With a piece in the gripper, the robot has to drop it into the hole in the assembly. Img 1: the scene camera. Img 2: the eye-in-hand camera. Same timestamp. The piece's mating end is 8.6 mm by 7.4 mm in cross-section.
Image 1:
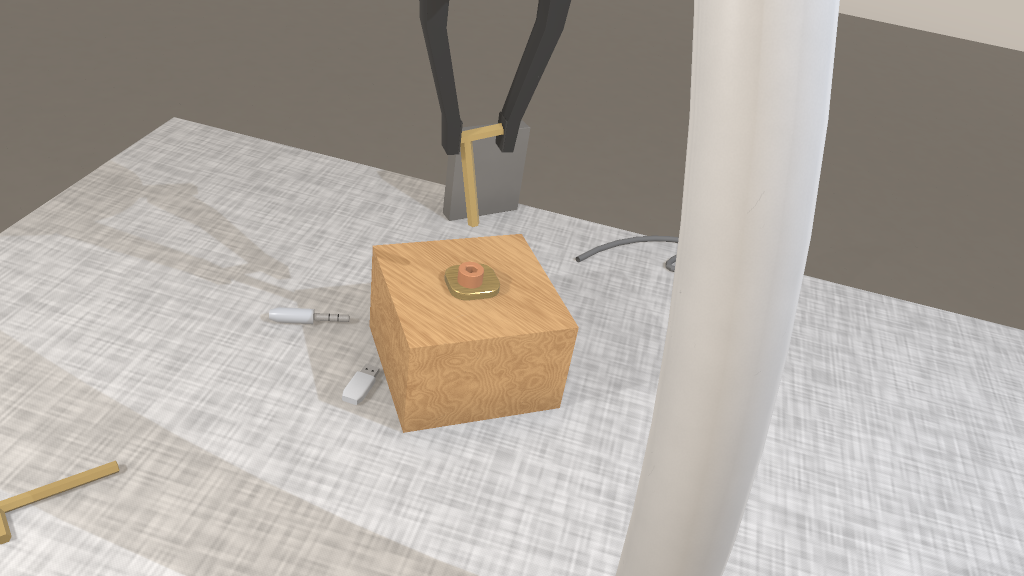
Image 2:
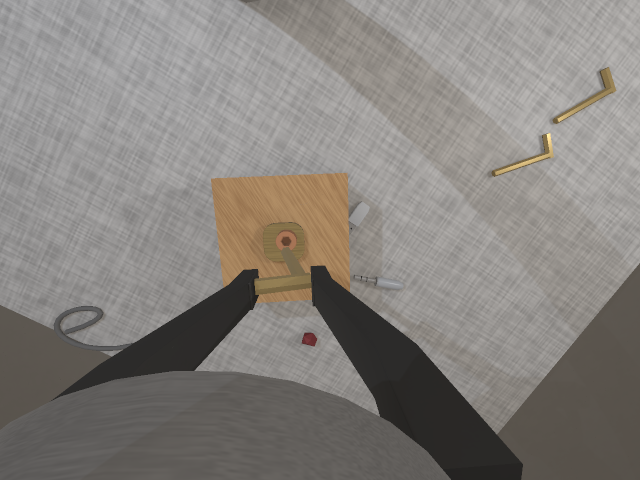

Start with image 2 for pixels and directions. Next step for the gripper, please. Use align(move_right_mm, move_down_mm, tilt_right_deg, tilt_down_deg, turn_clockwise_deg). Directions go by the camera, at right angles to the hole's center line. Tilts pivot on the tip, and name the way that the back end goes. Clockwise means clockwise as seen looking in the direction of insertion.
align(-2.8, 0.7, -11, 1, 0)
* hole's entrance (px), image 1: (471, 268)
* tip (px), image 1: (473, 224)
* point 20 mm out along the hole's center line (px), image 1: (474, 246)
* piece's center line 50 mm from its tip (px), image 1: (468, 165)
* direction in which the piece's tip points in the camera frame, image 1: [0.05, 0.76, 0.65]
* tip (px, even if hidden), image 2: (286, 251)
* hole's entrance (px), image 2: (286, 241)
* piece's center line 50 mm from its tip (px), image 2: (296, 269)
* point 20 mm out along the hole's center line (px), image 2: (284, 246)
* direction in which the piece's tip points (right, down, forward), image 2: [-0.24, -0.18, 0.95]
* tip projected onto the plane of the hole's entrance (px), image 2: (289, 240)
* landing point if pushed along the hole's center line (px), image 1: (468, 269)
